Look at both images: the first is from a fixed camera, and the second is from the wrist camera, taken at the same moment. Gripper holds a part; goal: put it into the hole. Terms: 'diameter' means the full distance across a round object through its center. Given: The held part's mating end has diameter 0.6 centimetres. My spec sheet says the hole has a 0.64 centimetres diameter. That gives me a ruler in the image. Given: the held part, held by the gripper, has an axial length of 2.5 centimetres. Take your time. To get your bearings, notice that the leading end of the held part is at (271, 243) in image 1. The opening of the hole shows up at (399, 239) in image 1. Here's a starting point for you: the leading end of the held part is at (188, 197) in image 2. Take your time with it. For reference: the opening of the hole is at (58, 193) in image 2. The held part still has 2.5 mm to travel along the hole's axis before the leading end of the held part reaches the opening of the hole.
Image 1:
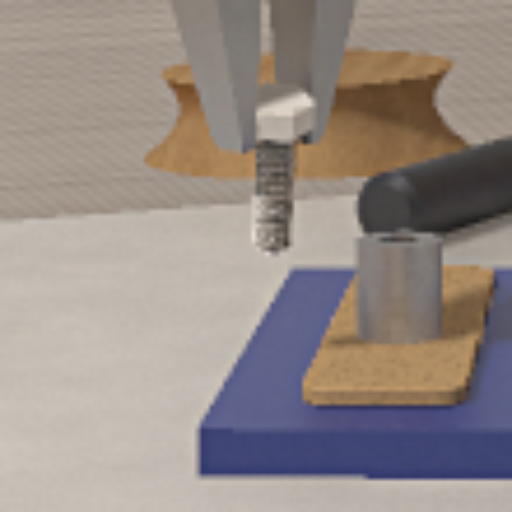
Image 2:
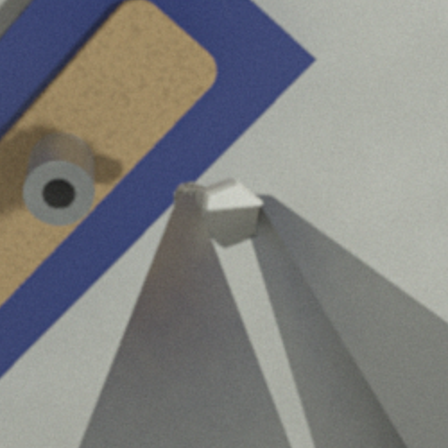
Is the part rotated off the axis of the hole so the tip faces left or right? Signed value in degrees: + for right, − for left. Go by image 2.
-10
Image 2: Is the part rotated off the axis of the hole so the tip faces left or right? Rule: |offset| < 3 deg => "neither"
Left
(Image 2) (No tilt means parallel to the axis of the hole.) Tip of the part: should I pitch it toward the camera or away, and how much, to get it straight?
Toward, 18°
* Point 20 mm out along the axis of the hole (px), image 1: (398, 111)
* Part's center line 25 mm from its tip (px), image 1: (278, 97)
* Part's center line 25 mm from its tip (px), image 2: (231, 214)
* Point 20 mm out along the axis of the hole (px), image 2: (54, 245)
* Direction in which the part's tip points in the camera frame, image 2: [-0.14, -0.01, 0.99]
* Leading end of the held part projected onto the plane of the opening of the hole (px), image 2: (187, 192)
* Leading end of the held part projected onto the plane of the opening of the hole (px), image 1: (271, 259)
